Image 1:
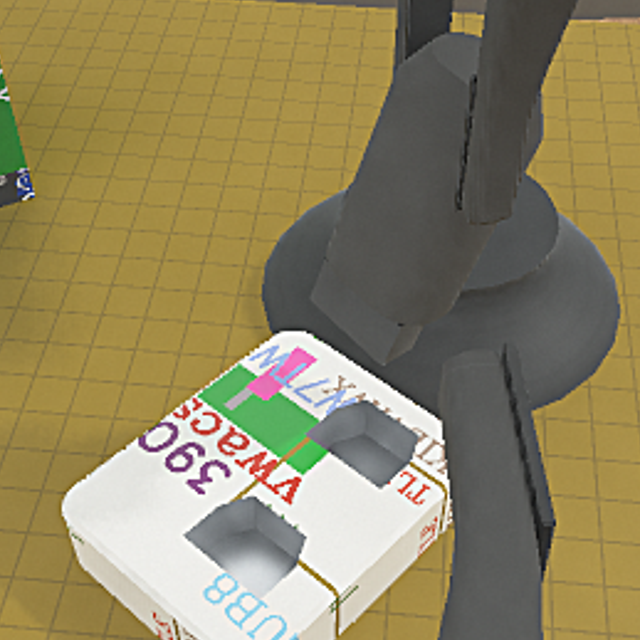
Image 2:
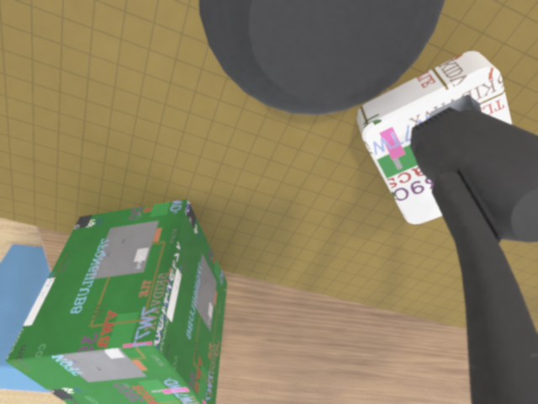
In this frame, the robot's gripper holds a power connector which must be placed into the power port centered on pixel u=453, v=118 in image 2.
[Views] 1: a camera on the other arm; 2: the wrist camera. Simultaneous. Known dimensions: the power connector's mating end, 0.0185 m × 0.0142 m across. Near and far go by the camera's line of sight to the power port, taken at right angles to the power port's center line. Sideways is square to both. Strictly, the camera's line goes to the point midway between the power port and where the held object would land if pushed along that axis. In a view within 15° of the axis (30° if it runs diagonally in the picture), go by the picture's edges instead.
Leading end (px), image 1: (370, 319)
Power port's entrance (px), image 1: (367, 438)
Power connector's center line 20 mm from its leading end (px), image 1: (408, 235)
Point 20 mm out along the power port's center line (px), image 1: (372, 365)
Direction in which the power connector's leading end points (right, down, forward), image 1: [-0.29, 0.61, 0.74]
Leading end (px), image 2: (437, 135)
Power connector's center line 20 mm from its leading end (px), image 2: (469, 156)
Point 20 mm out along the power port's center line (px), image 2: (475, 149)
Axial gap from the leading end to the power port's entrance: 18 mm
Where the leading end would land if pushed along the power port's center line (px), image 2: (421, 108)
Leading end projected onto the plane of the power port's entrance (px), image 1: (366, 384)
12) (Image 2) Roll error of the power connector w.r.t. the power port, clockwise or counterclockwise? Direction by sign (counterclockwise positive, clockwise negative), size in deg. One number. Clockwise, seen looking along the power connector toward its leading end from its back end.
-2
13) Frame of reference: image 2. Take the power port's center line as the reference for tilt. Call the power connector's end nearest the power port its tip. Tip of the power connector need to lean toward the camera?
Yes
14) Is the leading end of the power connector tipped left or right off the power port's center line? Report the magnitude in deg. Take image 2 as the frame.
13° left
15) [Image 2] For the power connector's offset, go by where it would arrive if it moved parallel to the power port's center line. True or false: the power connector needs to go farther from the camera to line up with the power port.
True
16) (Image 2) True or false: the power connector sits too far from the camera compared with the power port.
False
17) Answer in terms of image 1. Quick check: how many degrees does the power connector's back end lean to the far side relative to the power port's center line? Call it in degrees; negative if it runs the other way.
2
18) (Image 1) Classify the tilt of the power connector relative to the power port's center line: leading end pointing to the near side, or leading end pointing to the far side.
Near side
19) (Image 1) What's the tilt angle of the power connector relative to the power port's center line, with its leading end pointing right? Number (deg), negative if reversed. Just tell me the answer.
-16
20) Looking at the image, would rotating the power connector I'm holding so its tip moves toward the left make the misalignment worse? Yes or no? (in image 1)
Yes
